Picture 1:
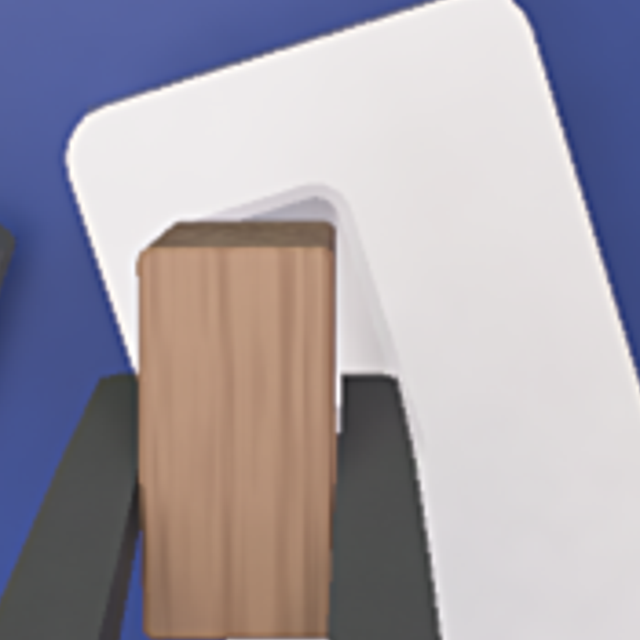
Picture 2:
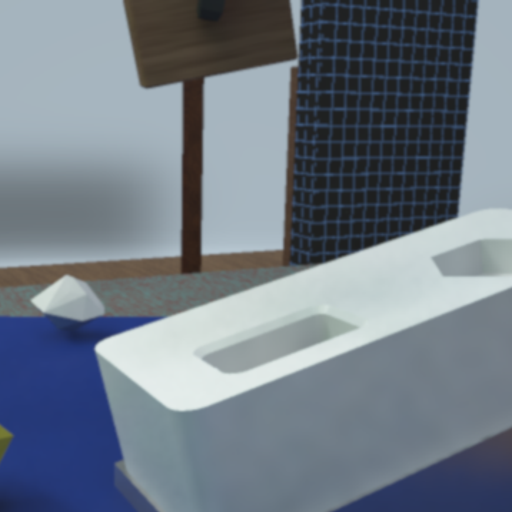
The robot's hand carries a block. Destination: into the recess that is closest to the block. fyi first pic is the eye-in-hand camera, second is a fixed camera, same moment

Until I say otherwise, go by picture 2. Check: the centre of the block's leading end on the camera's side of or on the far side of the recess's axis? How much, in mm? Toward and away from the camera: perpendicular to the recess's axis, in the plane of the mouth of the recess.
2.2 mm to the camera's side

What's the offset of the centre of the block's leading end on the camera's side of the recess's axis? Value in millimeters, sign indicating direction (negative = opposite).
2.2
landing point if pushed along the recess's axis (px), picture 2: [266, 342]
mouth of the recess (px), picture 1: [300, 351]

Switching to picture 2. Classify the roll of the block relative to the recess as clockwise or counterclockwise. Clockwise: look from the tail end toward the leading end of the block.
clockwise
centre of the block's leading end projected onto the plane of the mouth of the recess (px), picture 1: [288, 322]
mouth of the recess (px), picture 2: [279, 336]
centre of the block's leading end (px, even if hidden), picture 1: [254, 389]
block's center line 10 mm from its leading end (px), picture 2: [209, 29]
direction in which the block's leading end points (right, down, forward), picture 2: [0.18, 0.93, 0.33]

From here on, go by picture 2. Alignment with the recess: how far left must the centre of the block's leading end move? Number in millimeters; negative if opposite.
-3.8
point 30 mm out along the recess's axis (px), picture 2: [260, 228]
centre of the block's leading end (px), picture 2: [217, 73]

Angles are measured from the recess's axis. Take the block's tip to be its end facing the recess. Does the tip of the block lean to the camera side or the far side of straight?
It leans to the camera side, by 1.6°.

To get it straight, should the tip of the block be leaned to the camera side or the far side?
Lean it 1.6° to the far side.
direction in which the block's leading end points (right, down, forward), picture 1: [-0.02, -0.14, 0.99]
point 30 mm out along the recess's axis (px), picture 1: [288, 379]
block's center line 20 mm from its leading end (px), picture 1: [245, 420]
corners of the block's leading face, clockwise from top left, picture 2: [142, 87], [280, 60], [296, 59], [147, 88]

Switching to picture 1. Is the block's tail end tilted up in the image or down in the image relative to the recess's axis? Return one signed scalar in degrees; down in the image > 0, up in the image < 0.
0.9
